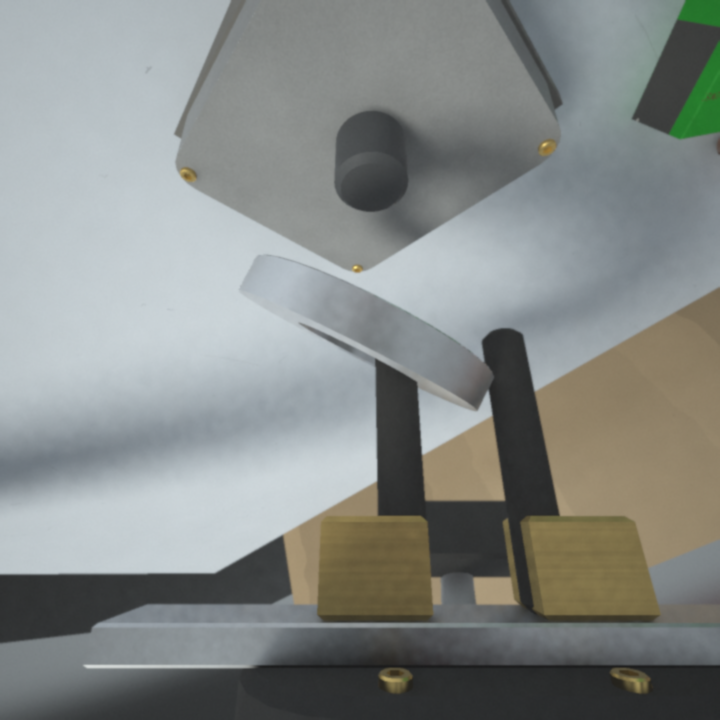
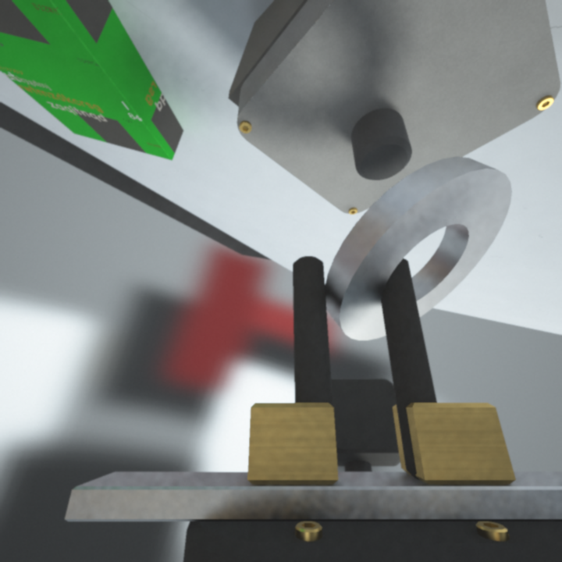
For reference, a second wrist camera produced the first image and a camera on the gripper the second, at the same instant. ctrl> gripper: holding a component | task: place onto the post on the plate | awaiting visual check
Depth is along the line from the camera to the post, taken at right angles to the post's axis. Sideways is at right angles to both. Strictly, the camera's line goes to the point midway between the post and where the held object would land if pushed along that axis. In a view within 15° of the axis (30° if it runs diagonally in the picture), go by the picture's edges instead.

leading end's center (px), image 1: (372, 323)
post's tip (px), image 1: (371, 189)
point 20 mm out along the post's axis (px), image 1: (371, 244)
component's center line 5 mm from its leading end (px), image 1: (363, 340)
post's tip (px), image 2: (383, 163)
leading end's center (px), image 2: (405, 255)
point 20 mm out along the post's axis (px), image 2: (392, 201)
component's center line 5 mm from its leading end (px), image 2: (416, 263)
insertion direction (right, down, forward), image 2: [0.00, -0.89, 0.45]
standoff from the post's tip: 43.8 mm
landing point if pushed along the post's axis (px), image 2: (384, 161)
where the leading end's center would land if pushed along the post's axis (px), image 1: (371, 192)
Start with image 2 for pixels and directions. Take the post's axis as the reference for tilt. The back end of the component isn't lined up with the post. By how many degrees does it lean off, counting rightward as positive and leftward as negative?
+32°
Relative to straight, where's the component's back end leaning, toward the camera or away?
It's leaning toward the camera.
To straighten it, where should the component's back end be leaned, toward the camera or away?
It should be leaned away from the camera.
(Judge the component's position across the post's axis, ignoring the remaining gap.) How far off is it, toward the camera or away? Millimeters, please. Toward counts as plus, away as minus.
+1.0 mm
